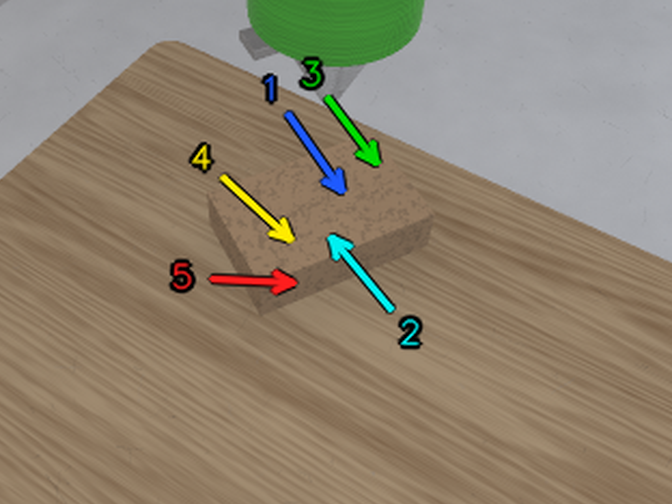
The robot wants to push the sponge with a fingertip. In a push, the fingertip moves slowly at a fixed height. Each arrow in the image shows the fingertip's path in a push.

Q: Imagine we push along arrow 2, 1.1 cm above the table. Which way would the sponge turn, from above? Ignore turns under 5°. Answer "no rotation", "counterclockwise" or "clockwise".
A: no rotation
